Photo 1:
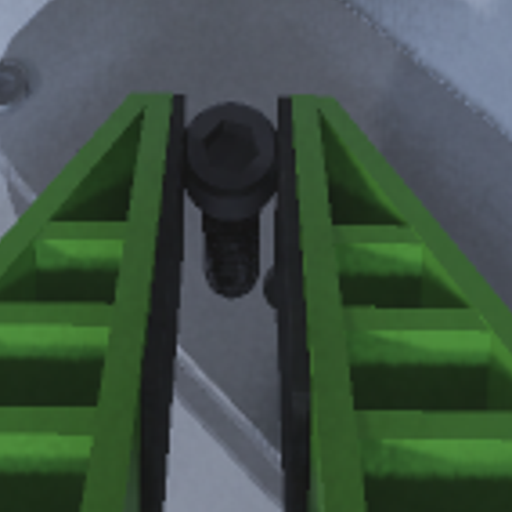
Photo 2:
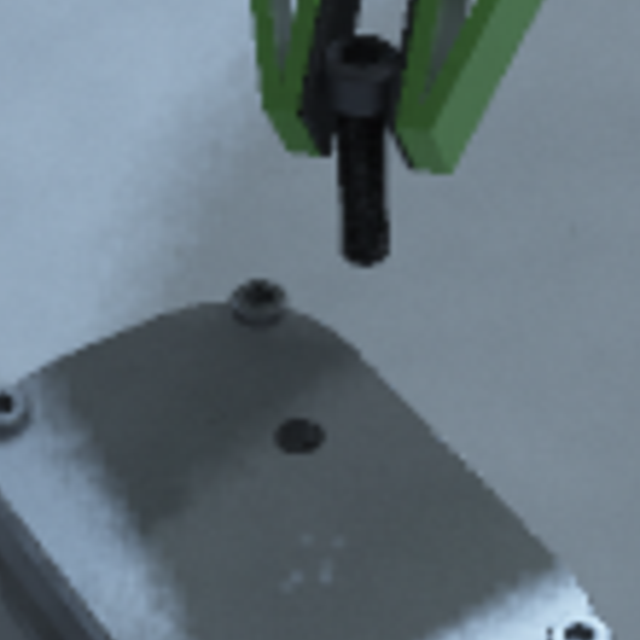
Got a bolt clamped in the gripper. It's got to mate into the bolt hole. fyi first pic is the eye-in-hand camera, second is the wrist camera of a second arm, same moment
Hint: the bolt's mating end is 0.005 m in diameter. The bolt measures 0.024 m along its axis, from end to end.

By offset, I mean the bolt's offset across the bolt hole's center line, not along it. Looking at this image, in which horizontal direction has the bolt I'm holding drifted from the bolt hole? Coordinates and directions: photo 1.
To the left.
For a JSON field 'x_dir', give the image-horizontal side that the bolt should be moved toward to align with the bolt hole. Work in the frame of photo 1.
right
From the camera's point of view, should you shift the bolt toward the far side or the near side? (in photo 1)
The far side
